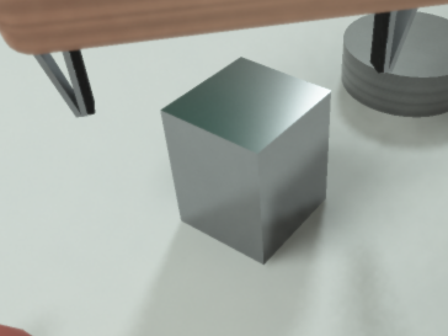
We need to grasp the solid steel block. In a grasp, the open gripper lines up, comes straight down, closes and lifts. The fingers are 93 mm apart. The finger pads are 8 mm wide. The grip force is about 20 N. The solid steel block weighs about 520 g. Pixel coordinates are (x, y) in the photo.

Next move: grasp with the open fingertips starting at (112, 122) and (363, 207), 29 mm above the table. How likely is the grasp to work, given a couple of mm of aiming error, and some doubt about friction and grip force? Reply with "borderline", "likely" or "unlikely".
likely
